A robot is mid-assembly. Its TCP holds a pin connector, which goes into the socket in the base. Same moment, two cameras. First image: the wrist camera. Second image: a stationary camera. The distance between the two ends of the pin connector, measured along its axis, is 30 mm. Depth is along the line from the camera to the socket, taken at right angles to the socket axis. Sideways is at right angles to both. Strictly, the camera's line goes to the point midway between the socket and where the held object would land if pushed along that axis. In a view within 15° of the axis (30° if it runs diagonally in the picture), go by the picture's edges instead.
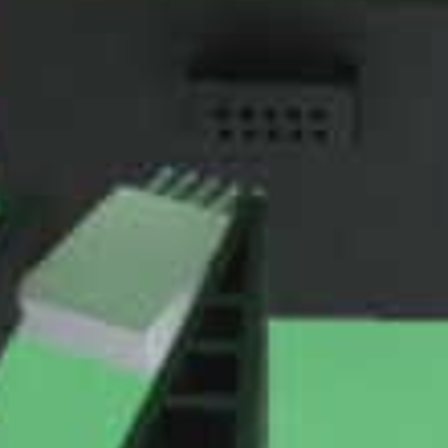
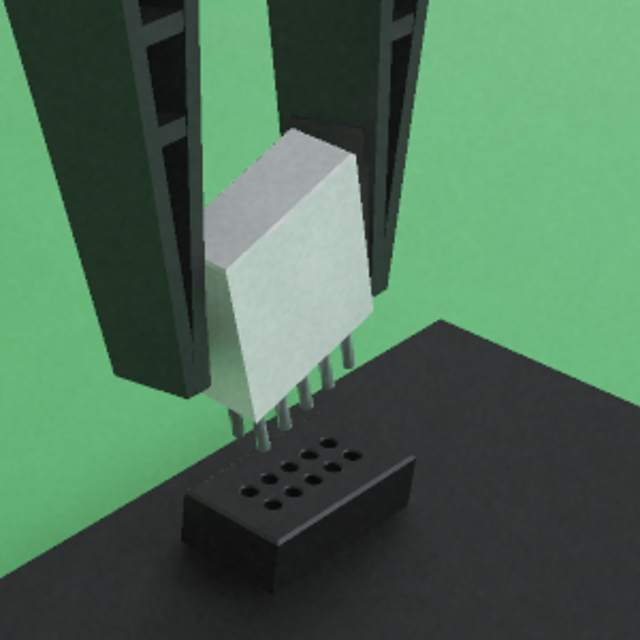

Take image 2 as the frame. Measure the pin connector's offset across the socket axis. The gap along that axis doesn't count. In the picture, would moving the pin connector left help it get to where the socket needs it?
No

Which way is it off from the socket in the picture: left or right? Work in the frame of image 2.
Left

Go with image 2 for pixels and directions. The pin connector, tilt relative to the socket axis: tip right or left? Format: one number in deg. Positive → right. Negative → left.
10.5

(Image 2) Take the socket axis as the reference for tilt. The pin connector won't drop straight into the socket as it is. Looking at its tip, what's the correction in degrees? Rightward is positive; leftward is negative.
-10.5°

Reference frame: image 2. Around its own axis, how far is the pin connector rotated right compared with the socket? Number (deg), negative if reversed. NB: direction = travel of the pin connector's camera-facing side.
-0.7

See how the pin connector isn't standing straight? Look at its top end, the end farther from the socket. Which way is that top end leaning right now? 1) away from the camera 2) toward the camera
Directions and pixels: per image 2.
2

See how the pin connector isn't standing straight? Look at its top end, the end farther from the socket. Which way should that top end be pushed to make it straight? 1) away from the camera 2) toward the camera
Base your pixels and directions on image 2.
1

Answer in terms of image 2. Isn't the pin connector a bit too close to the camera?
Yes

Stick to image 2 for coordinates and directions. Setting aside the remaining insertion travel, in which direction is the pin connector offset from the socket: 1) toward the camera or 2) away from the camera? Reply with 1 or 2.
1

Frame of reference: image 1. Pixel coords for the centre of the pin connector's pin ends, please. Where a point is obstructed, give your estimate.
(214, 191)

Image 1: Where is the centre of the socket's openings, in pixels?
(270, 125)

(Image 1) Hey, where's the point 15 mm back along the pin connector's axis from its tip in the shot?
(153, 258)

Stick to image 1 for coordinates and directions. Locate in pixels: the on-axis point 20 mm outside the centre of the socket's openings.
(247, 208)

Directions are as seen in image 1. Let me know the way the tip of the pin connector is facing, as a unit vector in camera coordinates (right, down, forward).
[0.35, -0.55, 0.76]

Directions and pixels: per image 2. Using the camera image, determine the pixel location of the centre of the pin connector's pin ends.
(294, 398)

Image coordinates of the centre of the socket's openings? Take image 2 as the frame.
(301, 472)

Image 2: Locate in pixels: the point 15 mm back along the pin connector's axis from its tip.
(277, 303)

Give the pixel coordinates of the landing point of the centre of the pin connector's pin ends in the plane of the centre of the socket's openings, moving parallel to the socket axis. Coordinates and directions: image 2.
(282, 500)

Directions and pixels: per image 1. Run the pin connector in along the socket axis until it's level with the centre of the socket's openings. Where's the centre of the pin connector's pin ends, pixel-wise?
(233, 136)
